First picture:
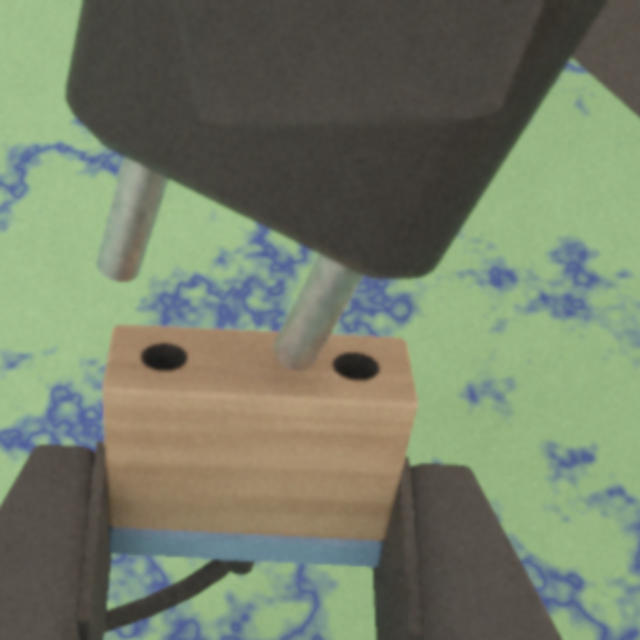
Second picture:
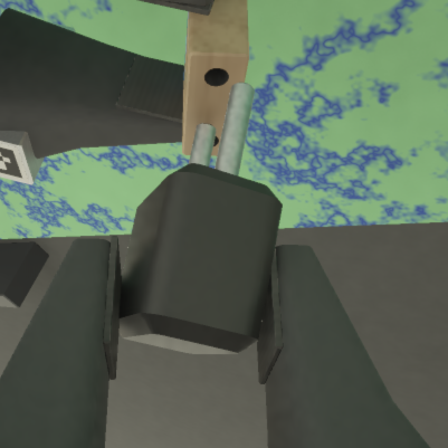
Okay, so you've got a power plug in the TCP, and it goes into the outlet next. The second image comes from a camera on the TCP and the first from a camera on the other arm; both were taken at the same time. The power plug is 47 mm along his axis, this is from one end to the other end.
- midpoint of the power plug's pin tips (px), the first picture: x=204, y=313
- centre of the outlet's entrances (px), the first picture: x=260, y=361
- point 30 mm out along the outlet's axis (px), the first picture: x=290, y=47
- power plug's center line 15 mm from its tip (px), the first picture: x=254, y=190
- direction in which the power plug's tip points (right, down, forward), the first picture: [-0.27, 0.54, 0.80]
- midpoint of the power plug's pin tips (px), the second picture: x=223, y=108
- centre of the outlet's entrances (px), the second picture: x=212, y=111
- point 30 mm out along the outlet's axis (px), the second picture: x=212, y=237
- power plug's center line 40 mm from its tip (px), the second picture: x=183, y=306
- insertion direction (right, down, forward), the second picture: [0.03, -0.92, 0.40]
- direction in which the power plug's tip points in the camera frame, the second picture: [0.20, -0.97, 0.15]
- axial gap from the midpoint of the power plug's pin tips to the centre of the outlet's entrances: 4.2 mm
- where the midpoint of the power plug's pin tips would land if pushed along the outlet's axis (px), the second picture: x=223, y=91
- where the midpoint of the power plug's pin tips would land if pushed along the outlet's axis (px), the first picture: x=203, y=348

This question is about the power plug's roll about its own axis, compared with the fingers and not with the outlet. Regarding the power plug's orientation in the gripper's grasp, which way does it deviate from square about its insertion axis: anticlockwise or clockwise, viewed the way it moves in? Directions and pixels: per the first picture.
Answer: Clockwise

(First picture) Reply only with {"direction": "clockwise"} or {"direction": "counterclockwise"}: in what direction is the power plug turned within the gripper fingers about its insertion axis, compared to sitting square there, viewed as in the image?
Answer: {"direction": "clockwise"}

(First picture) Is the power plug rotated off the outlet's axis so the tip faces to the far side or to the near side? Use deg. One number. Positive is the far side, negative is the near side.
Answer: 10

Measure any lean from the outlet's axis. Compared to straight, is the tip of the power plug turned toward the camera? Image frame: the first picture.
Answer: No

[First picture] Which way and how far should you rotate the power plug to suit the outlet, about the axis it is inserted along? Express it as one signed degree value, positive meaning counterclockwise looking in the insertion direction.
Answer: +17°

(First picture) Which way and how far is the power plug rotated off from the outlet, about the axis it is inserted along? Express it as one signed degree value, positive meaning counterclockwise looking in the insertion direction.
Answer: -17°

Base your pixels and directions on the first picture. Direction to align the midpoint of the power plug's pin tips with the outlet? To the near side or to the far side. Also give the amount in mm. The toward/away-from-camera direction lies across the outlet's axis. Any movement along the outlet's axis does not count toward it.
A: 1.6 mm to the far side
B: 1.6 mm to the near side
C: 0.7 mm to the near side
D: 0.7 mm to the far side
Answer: B

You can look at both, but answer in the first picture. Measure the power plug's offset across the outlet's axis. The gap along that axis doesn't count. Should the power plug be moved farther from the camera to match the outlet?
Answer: No

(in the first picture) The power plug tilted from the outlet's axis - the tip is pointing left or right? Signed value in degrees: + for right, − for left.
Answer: -15

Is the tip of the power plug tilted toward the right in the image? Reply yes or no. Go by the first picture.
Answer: no

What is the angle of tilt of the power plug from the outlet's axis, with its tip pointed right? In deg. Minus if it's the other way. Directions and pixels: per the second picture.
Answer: 11
